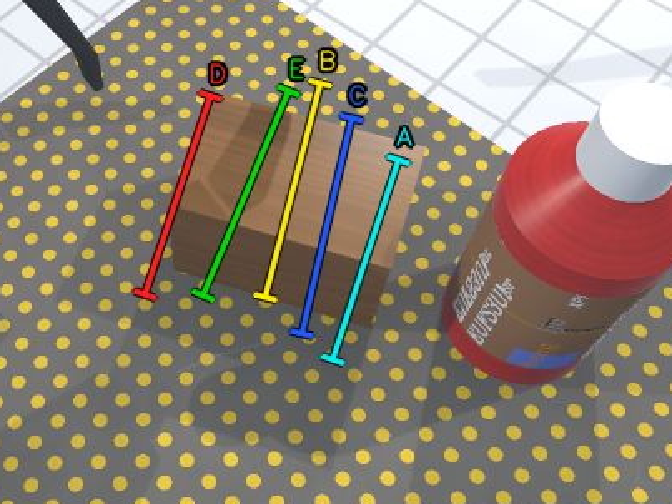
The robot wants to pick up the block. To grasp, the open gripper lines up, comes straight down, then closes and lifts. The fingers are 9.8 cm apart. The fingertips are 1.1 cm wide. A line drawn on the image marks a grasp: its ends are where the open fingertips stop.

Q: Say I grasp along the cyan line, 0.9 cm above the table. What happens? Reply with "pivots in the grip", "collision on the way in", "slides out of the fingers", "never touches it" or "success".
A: success
